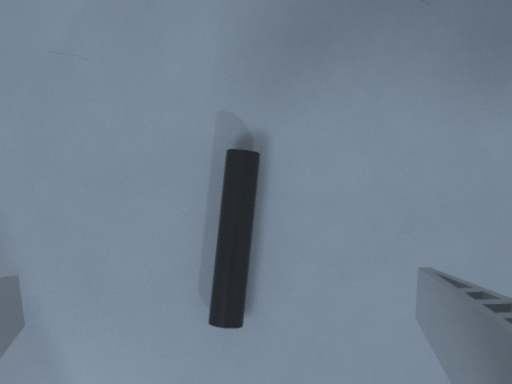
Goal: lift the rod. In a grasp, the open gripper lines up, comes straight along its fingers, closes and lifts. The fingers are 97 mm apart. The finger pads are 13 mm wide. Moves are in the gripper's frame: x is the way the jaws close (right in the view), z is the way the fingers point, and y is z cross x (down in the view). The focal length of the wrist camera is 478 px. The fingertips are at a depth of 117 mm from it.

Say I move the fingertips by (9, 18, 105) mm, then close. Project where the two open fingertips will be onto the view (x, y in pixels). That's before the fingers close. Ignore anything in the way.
(153, 240) and (360, 236)

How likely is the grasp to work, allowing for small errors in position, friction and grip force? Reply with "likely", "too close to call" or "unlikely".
likely
